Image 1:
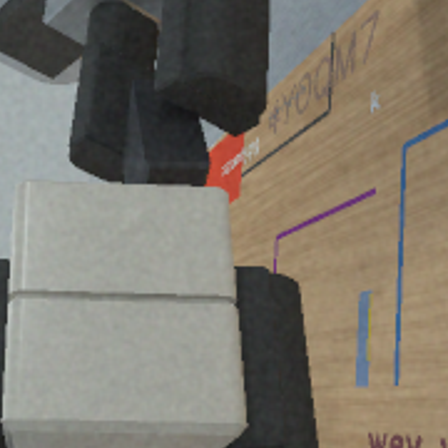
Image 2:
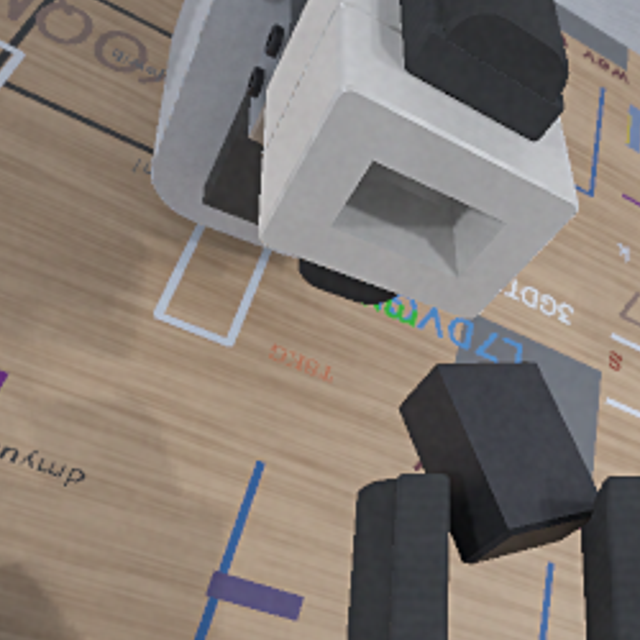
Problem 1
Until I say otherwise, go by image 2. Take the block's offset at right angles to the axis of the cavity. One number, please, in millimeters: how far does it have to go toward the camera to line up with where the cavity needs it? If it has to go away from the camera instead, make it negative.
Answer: +15.4 mm
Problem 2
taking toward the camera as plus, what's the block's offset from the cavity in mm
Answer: -15.4 mm
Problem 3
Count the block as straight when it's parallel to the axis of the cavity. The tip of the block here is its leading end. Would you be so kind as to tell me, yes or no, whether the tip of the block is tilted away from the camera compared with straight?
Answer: No
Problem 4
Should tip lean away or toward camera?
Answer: away
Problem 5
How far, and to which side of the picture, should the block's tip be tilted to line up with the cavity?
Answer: 17° to the right
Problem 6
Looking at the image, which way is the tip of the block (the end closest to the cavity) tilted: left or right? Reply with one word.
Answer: left
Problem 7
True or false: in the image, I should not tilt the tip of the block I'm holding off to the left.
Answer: True
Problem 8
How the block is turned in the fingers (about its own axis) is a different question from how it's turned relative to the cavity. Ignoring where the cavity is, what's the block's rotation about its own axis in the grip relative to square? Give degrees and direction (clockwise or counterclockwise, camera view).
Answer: 34° clockwise
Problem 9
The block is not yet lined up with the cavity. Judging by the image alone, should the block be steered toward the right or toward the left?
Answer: Toward the left
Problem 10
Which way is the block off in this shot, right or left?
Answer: It's off to the right.
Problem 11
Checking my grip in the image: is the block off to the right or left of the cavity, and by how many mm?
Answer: Right, 4.0 mm
